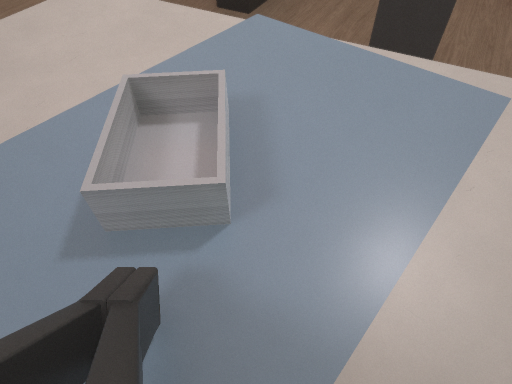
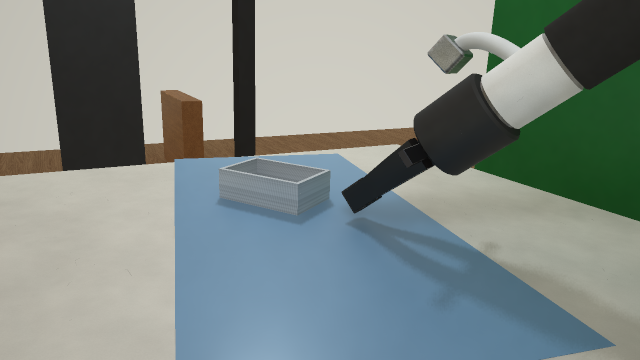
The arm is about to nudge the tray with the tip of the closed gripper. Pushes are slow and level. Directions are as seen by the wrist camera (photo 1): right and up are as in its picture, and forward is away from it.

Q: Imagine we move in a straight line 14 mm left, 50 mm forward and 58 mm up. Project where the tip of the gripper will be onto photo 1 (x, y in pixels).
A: (145, 161)

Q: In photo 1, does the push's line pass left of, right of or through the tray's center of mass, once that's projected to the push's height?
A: Left of it

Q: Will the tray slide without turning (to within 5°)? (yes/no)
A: no
